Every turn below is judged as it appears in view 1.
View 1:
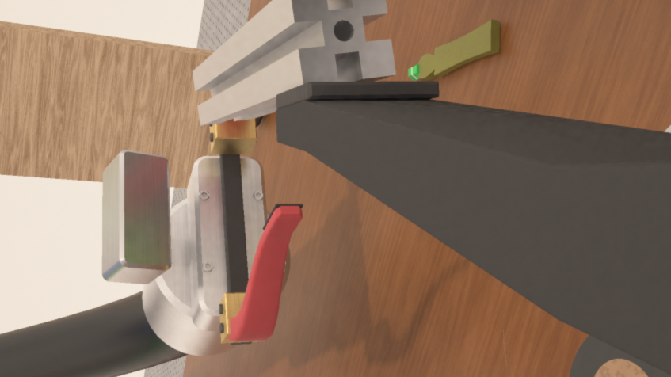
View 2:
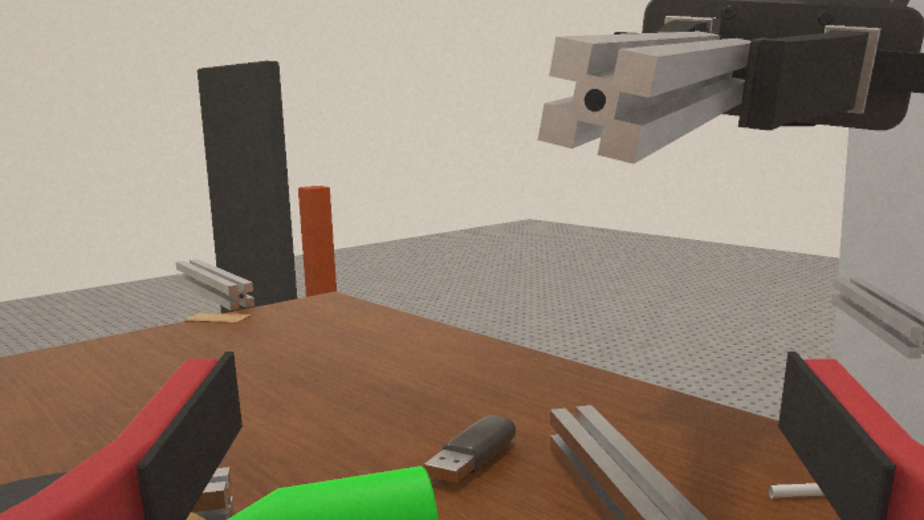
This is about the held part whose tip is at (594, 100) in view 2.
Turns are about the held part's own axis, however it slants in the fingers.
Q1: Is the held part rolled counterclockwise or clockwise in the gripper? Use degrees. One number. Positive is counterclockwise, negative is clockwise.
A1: 6

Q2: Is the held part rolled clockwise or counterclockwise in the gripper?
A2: counterclockwise
